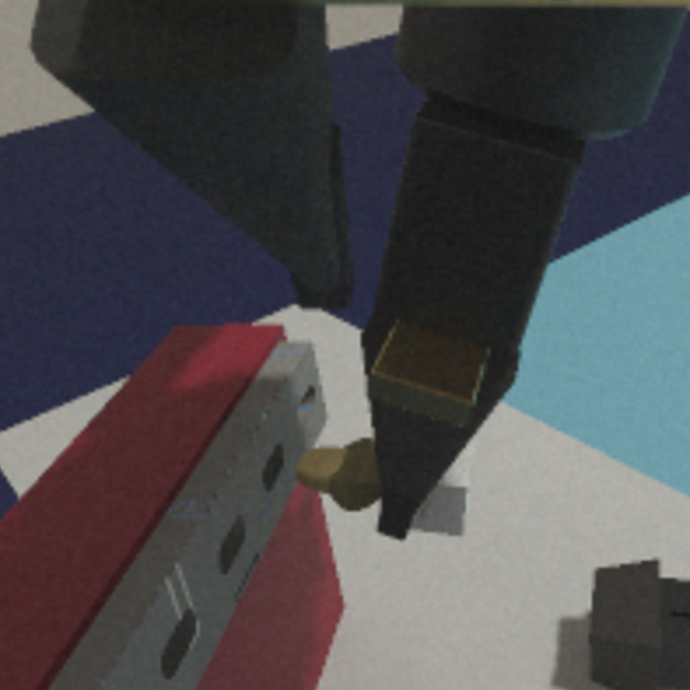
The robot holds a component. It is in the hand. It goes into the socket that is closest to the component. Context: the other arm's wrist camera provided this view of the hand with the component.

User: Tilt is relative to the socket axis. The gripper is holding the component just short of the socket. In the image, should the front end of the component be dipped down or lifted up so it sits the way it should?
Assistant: down

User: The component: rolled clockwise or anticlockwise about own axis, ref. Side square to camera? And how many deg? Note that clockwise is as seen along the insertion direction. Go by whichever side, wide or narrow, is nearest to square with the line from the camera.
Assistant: Hard to tell from this view: somewhere between 25° anticlockwise and 53° anticlockwise. A closer look or another angle would help.

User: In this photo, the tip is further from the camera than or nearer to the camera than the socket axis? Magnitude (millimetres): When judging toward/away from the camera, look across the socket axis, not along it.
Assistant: Can't tell exactly from this view: somewhere between 13 mm nearer and 2 mm nearer. A closer look or another angle would help.

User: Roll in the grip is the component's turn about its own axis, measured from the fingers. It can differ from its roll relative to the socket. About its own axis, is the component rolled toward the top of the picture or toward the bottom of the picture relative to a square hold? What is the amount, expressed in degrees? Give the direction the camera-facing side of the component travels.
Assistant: Hard to tell from this view: somewhere between 11° up and 17° down. A closer look or another angle would help.

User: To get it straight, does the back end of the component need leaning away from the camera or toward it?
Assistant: Toward the camera

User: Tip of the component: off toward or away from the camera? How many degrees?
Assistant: Toward, 7°

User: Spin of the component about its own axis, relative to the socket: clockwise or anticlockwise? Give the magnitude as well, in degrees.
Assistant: Hard to tell from this view: probably between 28° clockwise and 0°. A closer look or another angle would help.

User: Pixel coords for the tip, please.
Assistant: (301, 466)

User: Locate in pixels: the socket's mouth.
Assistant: (274, 467)

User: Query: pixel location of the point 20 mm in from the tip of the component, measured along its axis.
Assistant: (376, 475)

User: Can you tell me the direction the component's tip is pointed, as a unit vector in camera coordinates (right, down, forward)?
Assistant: [-0.99, -0.10, 0.14]

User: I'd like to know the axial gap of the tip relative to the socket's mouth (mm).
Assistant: 10

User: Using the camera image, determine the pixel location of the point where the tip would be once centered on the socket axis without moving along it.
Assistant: (308, 468)

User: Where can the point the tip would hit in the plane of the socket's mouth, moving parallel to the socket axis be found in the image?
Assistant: (265, 465)
